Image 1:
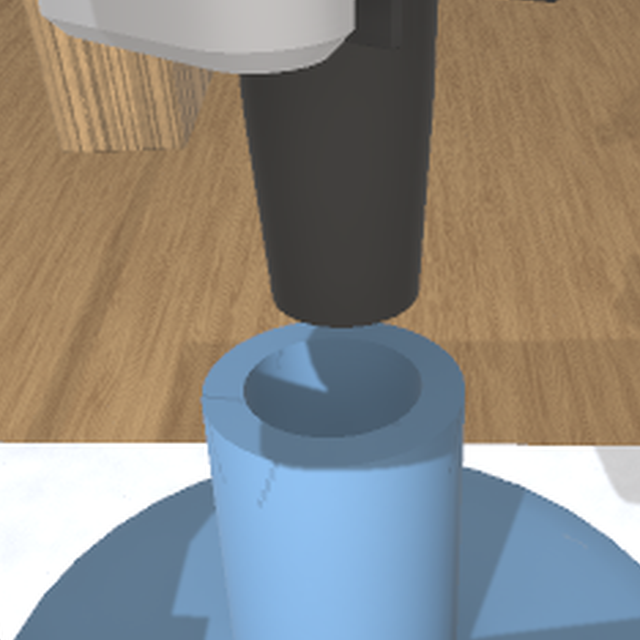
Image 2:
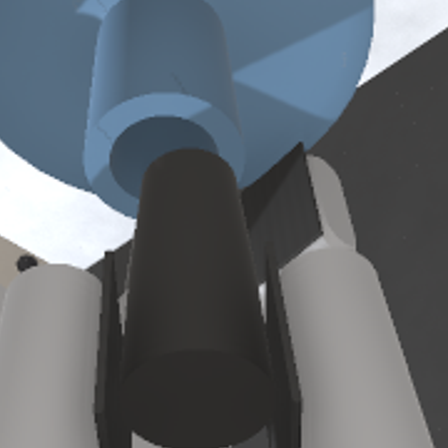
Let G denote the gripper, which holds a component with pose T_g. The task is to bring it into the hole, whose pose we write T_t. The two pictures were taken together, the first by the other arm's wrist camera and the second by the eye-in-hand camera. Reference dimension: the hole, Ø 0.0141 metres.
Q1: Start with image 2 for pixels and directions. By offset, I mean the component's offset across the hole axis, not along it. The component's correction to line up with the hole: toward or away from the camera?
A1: Away
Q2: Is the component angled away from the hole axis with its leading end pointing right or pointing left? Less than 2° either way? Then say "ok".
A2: ok
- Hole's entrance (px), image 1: (332, 383)
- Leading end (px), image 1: (345, 289)
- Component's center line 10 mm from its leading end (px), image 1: (340, 168)
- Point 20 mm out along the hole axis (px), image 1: (320, 138)
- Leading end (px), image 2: (189, 186)
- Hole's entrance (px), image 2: (164, 161)
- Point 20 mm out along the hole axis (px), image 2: (167, 274)
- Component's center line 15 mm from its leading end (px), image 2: (192, 279)
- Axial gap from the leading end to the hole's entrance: 6.8 mm
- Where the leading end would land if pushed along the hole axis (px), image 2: (187, 152)
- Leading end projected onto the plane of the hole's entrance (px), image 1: (348, 363)
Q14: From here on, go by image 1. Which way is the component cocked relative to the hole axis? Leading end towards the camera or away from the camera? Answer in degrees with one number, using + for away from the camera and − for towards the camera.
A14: +2
